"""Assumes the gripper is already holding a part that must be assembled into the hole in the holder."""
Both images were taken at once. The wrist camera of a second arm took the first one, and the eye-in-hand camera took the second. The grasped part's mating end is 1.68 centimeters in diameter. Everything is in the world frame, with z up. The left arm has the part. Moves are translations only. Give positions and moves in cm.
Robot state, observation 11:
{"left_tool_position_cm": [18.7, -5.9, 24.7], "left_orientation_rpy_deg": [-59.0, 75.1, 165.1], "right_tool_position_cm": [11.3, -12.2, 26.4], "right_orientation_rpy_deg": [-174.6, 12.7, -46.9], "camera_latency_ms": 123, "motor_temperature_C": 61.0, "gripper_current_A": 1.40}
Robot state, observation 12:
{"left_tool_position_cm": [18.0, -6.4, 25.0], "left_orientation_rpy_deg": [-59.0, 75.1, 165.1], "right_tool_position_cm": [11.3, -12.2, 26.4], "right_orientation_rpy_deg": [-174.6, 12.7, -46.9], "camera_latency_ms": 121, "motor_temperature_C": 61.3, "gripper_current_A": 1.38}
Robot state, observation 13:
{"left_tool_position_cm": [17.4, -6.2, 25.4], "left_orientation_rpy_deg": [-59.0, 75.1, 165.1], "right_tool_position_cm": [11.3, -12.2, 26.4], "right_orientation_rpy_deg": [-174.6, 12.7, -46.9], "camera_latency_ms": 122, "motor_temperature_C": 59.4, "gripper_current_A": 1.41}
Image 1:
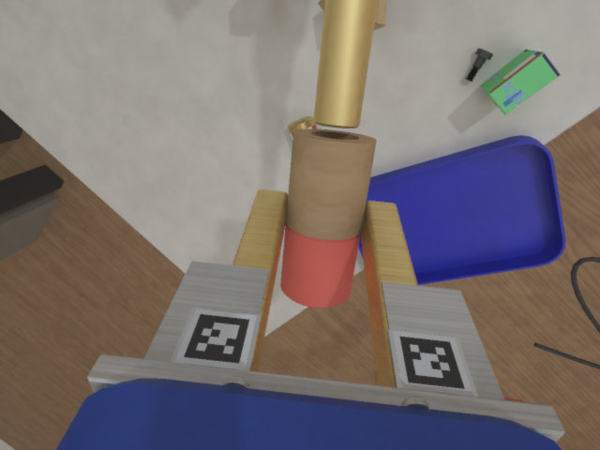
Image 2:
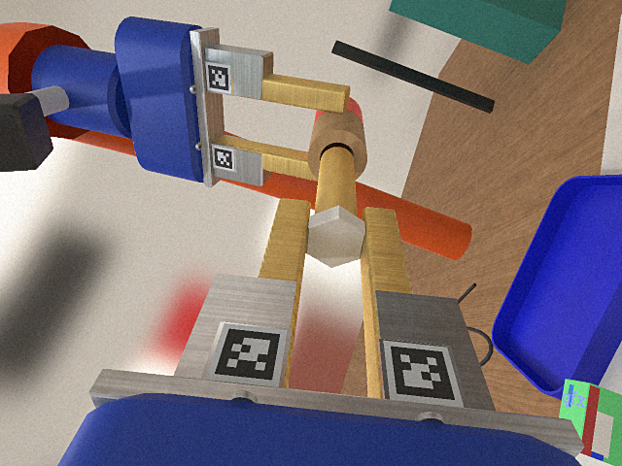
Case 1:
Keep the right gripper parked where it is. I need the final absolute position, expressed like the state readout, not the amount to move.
[11.3, -12.2, 26.4]
